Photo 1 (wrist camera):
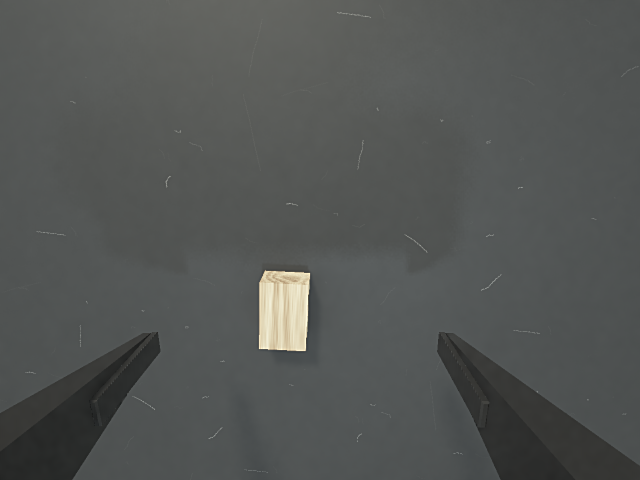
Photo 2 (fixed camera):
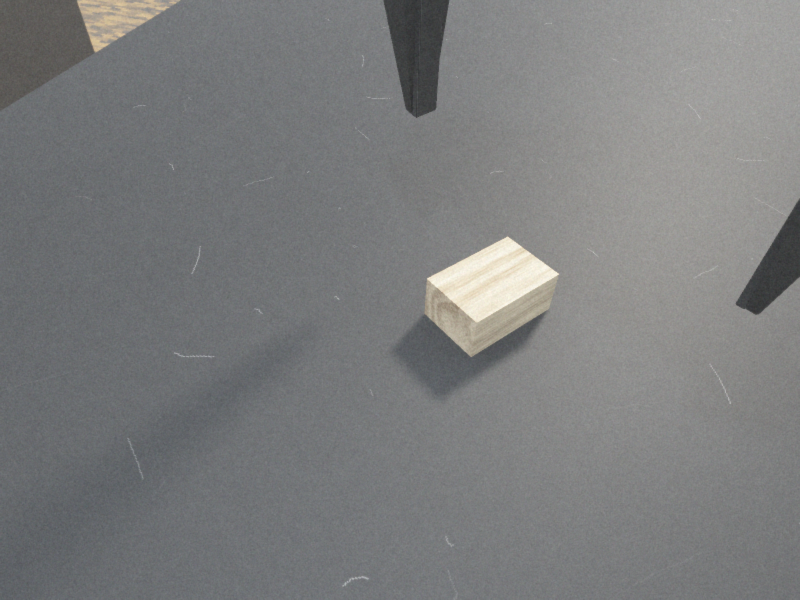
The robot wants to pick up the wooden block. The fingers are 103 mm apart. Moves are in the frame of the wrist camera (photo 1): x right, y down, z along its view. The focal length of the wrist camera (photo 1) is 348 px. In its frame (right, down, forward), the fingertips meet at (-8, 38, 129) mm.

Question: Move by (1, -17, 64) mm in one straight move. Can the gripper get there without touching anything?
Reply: No.
